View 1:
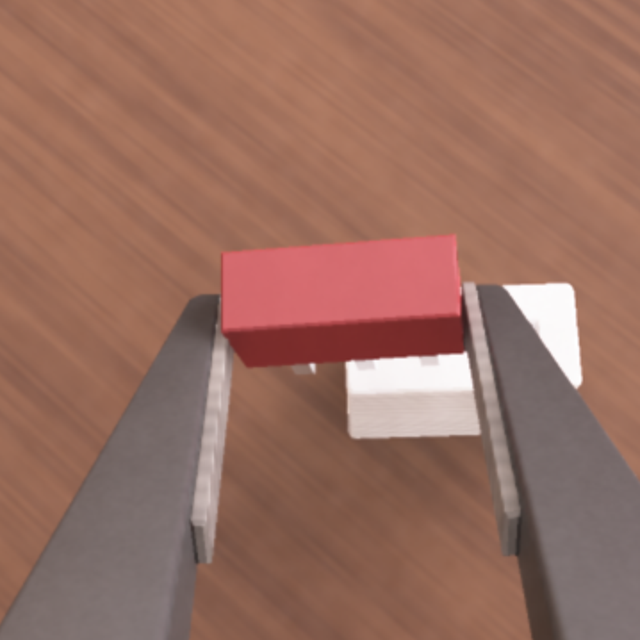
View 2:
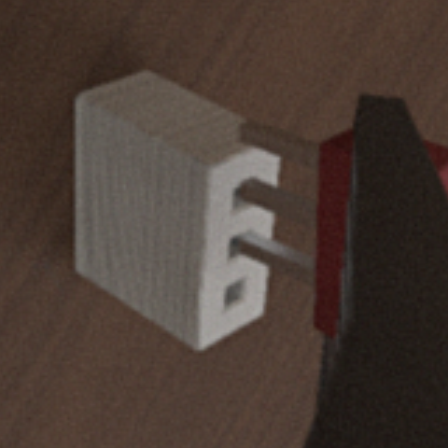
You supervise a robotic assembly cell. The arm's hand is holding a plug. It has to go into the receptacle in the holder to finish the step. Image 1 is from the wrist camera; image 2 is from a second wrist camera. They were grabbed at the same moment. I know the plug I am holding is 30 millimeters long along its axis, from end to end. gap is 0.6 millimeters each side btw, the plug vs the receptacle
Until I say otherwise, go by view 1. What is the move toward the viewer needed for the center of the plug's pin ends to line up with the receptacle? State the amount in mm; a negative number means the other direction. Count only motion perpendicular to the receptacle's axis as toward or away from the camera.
-5.9
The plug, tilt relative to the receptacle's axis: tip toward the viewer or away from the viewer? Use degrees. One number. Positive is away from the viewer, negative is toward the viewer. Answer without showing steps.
1
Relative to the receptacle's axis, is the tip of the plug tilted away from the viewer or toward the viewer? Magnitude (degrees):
away, 1°
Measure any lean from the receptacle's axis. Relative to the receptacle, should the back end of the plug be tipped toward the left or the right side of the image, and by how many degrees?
Toward the right side, 6 degrees
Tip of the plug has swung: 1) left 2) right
2
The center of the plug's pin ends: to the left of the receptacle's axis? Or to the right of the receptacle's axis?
left
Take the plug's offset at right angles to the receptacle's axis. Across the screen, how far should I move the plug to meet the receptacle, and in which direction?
11.5 mm to the right
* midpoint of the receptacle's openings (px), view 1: (460, 337)
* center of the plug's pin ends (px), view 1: (367, 361)
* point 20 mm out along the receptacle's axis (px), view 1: (474, 285)
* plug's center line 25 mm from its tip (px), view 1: (342, 297)
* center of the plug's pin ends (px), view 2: (245, 187)
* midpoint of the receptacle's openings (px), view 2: (239, 246)
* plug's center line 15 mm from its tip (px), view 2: (335, 224)
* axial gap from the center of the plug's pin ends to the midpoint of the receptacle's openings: 3.3 mm
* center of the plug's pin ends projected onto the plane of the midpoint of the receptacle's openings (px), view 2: (226, 177)
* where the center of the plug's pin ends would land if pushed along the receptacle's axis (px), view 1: (367, 368)
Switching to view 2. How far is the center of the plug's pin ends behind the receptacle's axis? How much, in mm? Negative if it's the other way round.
-10.7
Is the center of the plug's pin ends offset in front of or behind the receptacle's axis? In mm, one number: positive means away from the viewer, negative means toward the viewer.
-10.7
